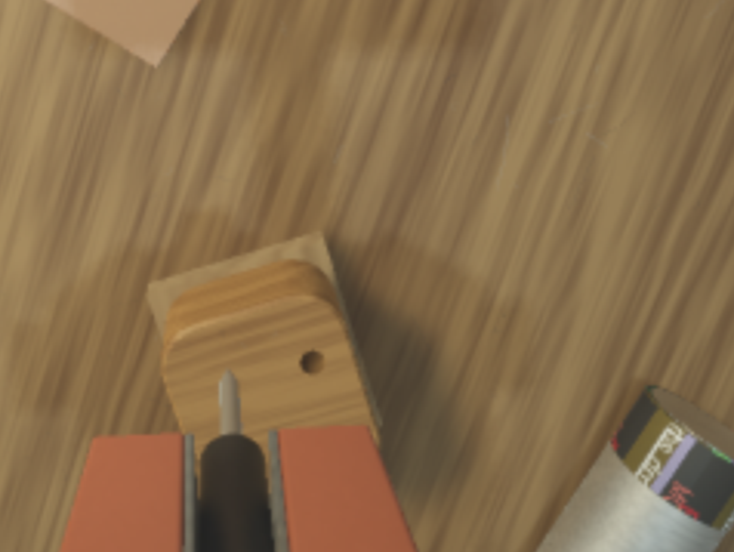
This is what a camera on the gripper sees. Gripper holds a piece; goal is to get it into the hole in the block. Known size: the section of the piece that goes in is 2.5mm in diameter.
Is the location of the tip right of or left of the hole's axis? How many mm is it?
left, 13.0 mm
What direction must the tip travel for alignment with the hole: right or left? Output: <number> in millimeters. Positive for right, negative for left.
13.0
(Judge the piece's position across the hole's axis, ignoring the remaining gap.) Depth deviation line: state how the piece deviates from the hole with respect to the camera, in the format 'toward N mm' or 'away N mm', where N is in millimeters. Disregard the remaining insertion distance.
toward 31.8 mm
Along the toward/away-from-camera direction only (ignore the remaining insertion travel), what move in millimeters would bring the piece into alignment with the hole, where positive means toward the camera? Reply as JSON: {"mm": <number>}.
{"mm": -31.8}
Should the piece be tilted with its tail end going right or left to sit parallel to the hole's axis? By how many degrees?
0 deg
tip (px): (228, 369)
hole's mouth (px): (312, 362)
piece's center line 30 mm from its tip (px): (235, 531)
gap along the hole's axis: 54.3 mm
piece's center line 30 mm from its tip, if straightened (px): (235, 531)
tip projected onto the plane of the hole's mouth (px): (221, 217)
